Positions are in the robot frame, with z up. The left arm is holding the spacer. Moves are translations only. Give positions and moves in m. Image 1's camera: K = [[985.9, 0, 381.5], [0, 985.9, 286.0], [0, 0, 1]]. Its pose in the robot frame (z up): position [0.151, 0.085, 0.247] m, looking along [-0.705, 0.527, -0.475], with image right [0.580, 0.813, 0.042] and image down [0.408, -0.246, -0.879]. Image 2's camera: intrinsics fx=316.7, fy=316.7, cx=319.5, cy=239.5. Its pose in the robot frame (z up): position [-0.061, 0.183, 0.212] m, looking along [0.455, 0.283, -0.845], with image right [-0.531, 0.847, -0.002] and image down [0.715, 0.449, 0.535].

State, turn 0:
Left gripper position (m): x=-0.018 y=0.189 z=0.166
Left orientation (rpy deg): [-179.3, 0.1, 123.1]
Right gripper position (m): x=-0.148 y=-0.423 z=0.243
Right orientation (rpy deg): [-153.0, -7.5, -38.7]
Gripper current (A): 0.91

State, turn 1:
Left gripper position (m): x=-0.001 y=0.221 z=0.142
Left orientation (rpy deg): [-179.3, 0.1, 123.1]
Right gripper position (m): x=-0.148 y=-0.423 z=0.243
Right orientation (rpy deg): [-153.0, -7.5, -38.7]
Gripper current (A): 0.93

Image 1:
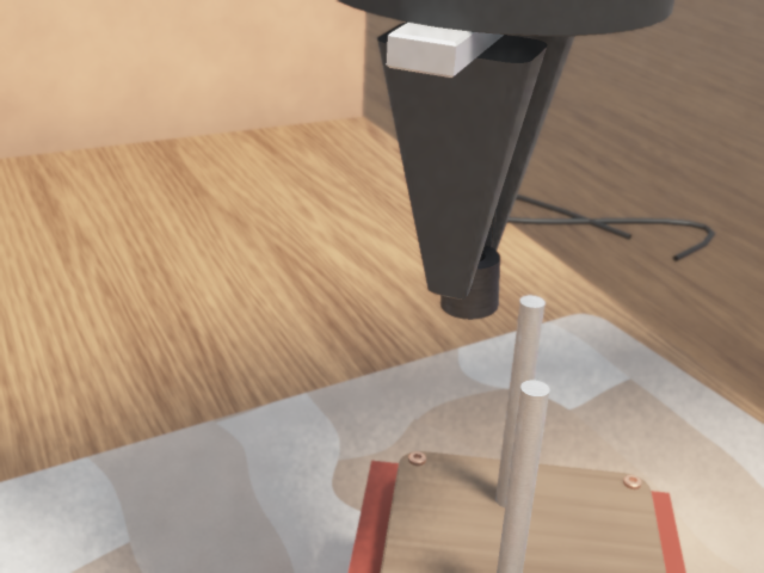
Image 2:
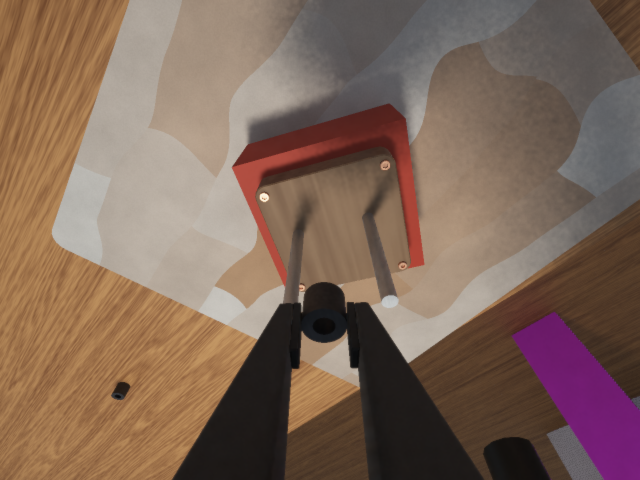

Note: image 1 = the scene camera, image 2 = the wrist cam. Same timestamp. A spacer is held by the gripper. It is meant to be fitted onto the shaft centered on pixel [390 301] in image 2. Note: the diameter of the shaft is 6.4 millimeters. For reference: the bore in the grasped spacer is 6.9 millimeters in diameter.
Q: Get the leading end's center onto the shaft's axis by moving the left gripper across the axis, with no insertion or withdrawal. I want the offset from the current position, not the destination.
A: x=-0.005 y=0.026 z=0.000
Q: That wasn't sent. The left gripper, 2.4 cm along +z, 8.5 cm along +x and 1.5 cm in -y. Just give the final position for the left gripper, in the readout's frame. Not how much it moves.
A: x=0.084 y=0.206 z=0.166
